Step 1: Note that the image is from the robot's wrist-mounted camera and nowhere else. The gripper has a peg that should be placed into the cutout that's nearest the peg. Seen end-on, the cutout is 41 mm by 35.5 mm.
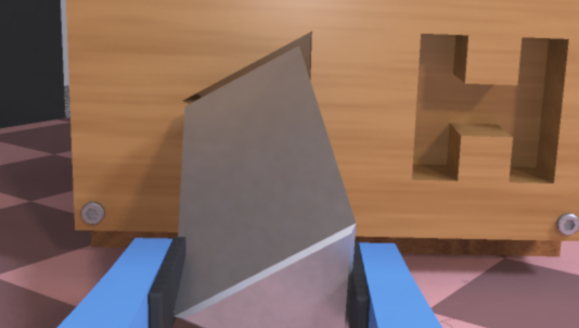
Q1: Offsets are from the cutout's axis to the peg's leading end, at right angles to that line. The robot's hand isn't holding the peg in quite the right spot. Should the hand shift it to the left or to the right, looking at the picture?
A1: It should shift it to the right.
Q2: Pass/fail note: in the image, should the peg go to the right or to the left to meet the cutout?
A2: To the right
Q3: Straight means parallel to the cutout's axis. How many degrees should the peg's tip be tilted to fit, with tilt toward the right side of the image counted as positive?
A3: 6°
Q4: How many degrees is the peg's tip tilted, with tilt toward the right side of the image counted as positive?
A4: -6°
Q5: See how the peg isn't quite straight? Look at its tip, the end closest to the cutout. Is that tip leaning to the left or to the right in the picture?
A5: Left
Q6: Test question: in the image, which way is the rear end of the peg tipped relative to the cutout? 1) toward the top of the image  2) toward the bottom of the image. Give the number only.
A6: 2
